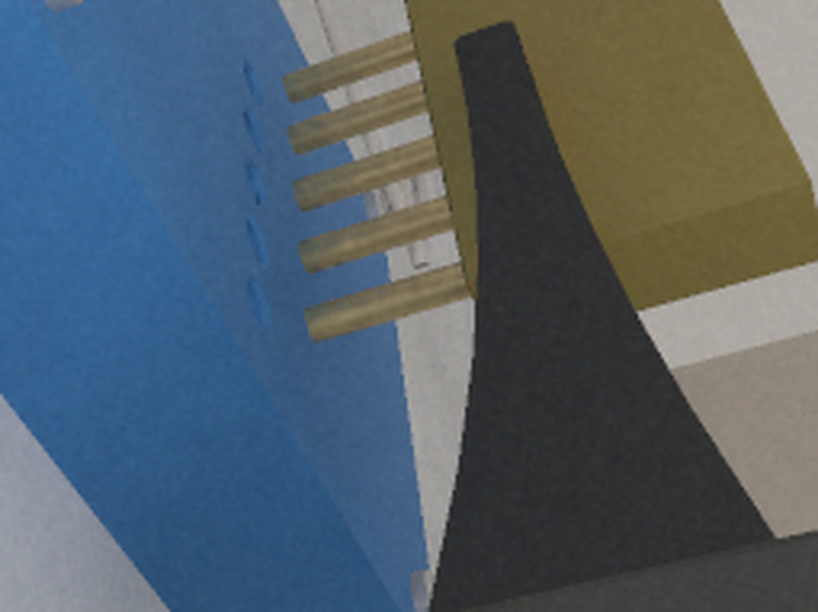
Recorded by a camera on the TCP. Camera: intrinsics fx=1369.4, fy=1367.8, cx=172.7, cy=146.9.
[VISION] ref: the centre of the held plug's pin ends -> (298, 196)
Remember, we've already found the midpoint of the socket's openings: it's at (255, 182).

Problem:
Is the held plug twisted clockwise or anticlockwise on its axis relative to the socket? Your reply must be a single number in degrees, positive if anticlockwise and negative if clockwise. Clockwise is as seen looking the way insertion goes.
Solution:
4.4
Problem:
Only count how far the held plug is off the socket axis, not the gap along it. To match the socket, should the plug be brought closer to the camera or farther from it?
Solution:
Closer
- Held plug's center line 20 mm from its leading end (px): (504, 129)
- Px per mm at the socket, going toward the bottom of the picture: 10.8
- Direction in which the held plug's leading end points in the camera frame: [-0.91, 0.31, 0.28]
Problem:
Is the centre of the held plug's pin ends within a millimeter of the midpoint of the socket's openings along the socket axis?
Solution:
No
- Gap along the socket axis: 2.7 mm
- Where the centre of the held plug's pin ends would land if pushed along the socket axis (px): (272, 205)
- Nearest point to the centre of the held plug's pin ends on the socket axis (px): (282, 174)
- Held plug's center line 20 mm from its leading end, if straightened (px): (504, 129)
